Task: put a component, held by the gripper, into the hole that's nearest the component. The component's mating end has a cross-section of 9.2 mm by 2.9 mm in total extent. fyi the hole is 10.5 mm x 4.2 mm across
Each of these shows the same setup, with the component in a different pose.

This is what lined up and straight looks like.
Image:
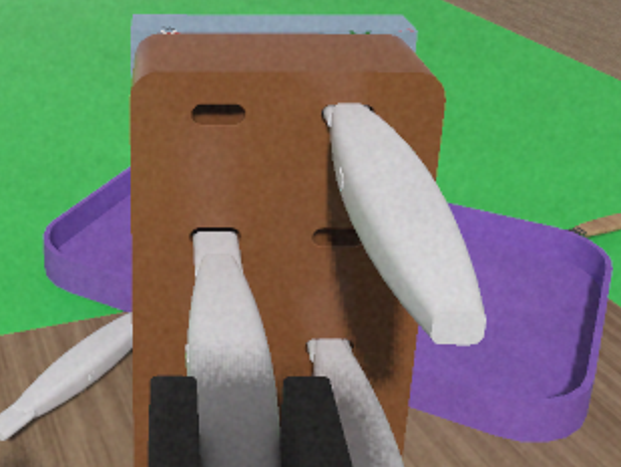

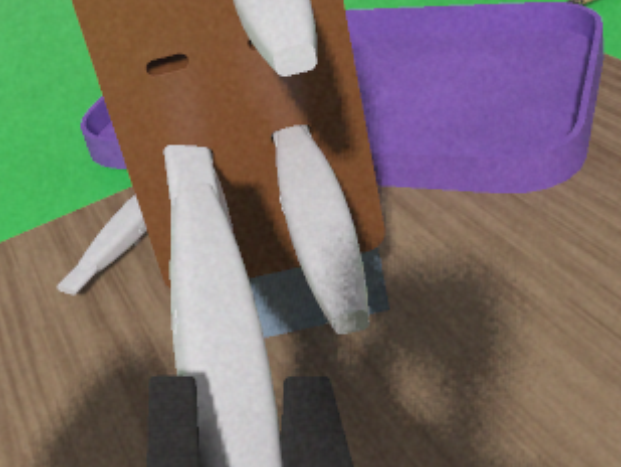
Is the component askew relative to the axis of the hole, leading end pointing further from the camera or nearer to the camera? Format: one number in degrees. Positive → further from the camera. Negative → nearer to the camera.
-15

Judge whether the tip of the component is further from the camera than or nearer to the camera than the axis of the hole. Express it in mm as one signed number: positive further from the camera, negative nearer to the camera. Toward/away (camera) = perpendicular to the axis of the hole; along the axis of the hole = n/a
-2.7

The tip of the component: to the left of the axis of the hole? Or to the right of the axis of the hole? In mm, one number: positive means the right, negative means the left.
2.6

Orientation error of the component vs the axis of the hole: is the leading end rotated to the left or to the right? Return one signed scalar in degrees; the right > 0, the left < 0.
-3
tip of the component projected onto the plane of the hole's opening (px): (177, 54)

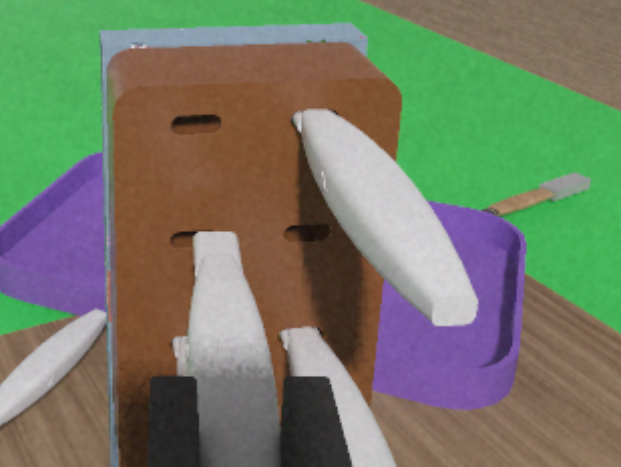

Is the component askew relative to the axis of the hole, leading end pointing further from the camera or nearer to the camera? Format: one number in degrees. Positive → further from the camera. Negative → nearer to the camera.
2

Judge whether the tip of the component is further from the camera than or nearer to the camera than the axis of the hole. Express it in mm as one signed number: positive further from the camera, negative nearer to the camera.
-5.1

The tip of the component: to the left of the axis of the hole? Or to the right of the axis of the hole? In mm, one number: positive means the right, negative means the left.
4.3

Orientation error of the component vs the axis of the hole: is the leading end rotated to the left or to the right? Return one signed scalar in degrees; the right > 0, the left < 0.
7
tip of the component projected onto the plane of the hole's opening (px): (207, 214)

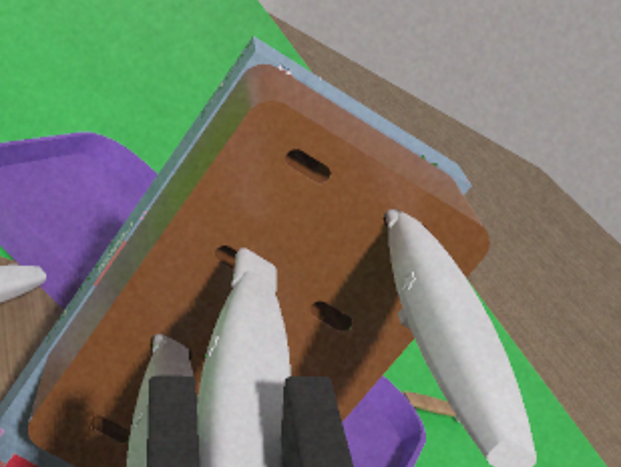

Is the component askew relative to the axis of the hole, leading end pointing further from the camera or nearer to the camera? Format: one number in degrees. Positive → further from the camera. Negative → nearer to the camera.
4

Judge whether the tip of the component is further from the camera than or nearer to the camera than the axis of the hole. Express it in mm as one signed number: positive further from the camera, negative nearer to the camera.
-5.2

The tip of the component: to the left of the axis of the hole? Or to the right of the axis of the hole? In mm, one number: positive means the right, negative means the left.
4.2

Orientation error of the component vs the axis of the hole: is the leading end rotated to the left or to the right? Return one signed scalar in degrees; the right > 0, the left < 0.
5
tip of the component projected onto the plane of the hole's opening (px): (254, 239)

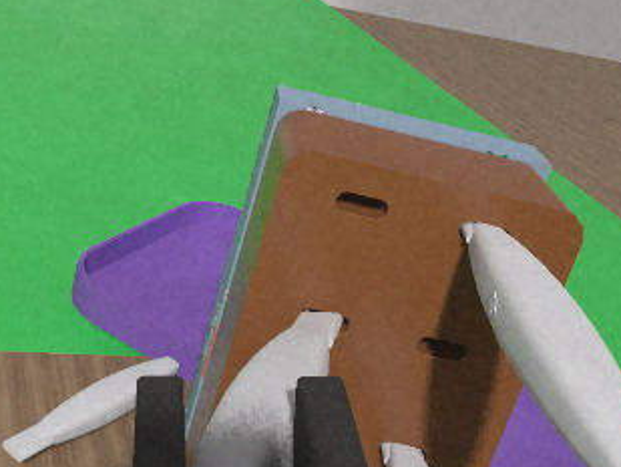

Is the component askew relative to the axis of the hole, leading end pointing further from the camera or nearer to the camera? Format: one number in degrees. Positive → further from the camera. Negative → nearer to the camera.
16

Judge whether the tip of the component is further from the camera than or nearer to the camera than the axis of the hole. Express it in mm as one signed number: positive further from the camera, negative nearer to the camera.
-2.1

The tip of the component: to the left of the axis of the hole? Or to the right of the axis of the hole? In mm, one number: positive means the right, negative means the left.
-0.6

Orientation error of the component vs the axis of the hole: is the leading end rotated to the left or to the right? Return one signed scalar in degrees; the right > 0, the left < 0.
13
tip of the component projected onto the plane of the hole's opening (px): (319, 313)

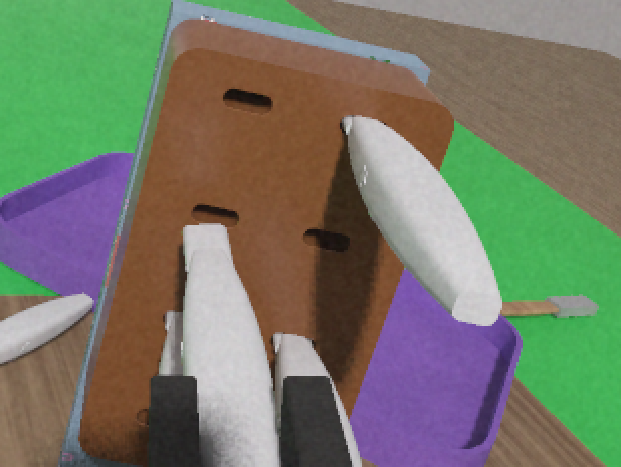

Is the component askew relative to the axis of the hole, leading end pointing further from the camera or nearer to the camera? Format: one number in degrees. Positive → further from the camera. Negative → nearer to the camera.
-4

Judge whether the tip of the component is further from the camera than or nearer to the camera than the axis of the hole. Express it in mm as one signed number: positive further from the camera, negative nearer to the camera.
-2.5

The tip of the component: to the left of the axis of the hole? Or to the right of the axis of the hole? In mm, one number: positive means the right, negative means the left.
-2.7

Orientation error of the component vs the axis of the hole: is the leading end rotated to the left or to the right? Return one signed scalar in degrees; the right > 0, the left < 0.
-1
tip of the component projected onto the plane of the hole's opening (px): (202, 207)

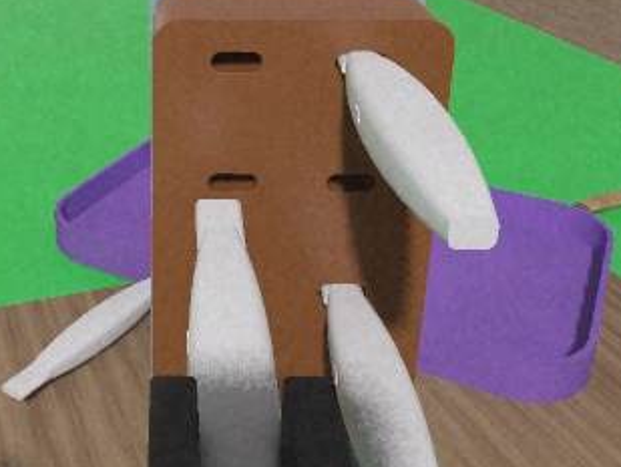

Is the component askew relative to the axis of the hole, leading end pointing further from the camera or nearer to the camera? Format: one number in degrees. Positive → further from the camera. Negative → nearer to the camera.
-7

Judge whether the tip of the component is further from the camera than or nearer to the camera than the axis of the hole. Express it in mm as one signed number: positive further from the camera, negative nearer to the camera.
-0.9

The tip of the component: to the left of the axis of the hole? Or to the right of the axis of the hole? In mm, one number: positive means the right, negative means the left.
-3.6

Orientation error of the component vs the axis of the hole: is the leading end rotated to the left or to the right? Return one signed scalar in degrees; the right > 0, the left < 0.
1
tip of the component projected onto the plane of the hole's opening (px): (215, 181)

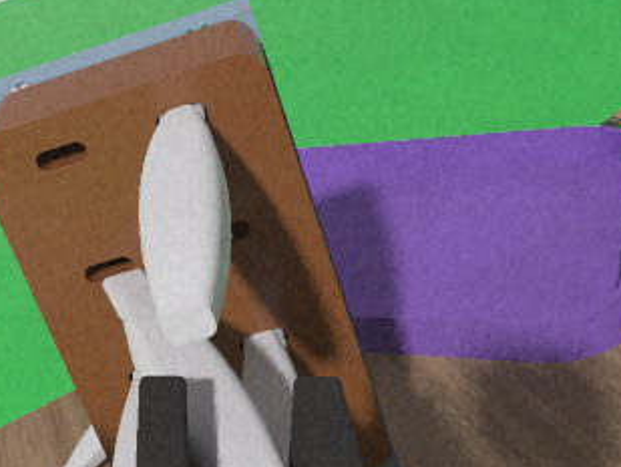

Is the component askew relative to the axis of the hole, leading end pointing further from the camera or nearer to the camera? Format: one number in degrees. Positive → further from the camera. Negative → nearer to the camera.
9

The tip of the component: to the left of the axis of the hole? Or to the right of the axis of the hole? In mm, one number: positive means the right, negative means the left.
3.2

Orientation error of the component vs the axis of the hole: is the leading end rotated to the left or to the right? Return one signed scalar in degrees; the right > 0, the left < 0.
-16
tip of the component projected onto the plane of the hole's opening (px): (124, 272)
